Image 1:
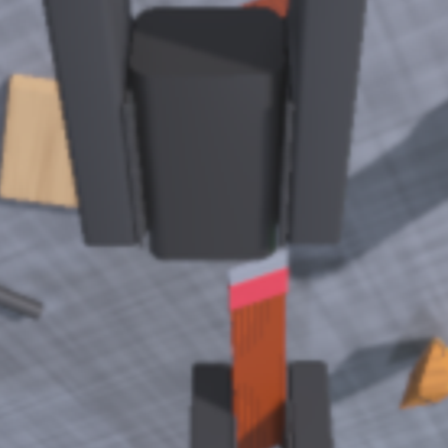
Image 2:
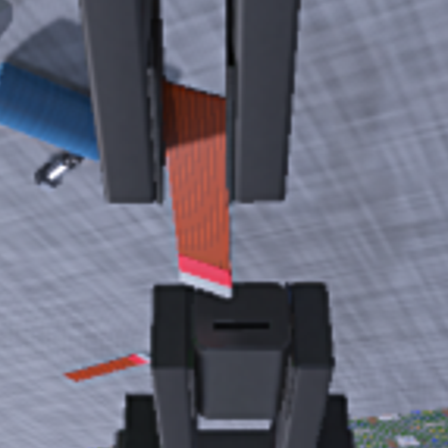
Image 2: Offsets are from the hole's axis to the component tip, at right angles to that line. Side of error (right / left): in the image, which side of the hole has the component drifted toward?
Left
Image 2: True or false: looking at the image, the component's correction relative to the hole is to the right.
True
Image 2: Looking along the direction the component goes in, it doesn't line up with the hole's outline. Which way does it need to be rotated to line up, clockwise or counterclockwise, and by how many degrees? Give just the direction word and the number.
counterclockwise 23
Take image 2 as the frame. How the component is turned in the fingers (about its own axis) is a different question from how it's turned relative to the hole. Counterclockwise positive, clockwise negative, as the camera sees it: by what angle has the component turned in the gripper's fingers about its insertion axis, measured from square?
-23°
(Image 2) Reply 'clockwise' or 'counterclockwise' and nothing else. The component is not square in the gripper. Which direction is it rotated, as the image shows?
clockwise
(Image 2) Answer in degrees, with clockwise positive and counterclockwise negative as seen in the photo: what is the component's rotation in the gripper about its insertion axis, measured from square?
+23°
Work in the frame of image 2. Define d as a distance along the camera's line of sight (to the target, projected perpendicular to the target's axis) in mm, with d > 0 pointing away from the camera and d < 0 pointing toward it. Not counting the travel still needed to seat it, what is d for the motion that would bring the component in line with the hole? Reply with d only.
-3.5
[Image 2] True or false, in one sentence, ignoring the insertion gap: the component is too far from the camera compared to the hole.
True, it is too far from the camera.
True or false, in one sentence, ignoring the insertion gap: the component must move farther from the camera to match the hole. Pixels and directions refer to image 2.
False, it must not move farther from the camera.
